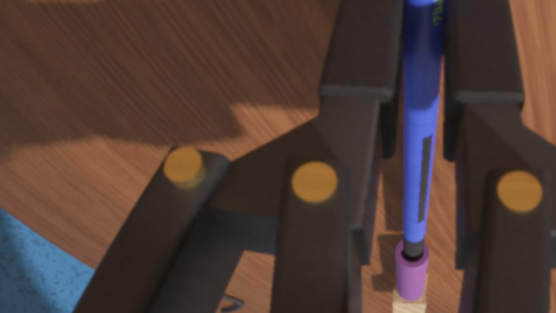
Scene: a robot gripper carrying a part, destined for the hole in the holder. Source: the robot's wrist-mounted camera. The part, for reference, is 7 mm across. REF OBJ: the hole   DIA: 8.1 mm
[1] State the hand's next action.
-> It's lined up and straight, so push it straight in.
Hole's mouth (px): [412, 252]
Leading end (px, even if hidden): [413, 247]
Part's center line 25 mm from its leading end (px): [414, 219]
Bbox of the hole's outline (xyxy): [400, 241, 423, 262]
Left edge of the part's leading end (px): [405, 247]
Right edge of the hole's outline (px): [423, 252]
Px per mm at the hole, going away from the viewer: 2.6
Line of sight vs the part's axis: 20 deg
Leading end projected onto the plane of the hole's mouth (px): [413, 251]
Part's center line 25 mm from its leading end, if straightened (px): [414, 219]
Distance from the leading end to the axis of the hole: 0.3 mm
